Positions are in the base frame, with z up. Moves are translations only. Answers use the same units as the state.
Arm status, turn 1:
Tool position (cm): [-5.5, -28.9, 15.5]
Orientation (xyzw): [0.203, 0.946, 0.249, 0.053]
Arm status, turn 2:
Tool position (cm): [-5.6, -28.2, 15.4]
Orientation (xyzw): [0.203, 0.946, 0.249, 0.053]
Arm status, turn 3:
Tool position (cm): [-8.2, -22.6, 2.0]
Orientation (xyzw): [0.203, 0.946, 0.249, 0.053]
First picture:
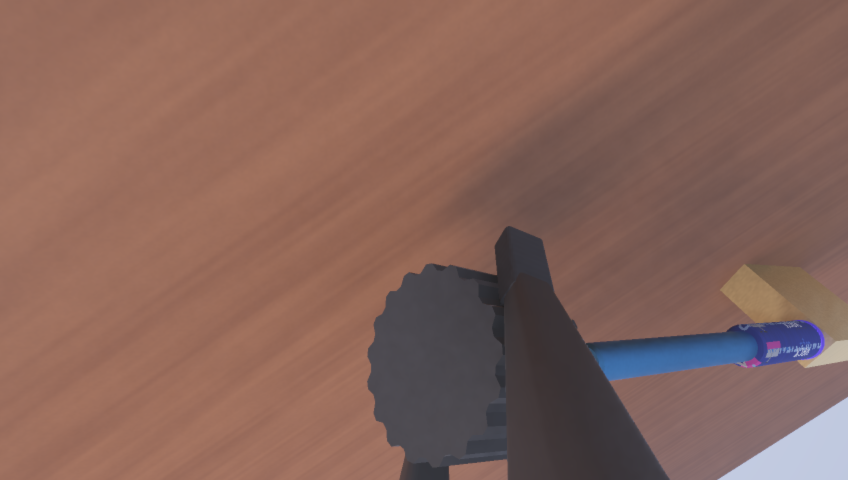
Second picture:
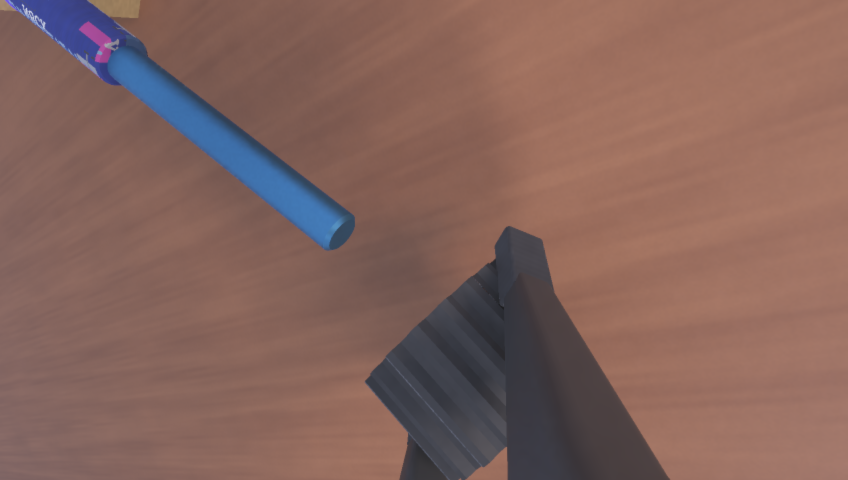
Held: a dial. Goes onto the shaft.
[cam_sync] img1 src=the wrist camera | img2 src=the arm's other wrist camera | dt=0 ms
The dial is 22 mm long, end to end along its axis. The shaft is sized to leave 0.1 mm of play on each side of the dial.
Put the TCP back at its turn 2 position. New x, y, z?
[-5.6, -28.2, 15.4]
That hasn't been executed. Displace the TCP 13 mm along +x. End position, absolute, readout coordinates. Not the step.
[-6.9, -22.6, 2.0]
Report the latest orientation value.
[0.203, 0.946, 0.249, 0.053]
